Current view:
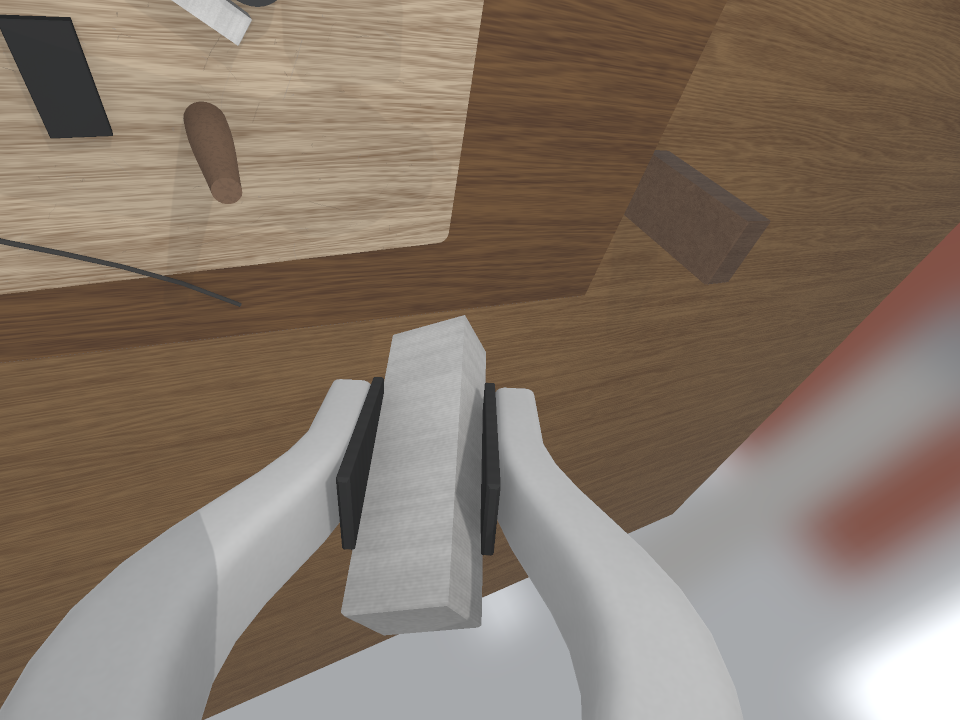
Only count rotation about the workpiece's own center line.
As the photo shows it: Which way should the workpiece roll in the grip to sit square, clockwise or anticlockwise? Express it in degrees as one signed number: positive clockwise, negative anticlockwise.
25

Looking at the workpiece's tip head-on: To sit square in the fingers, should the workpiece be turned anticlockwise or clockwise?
Anticlockwise

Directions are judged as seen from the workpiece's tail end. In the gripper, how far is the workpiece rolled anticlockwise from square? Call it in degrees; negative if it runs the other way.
25
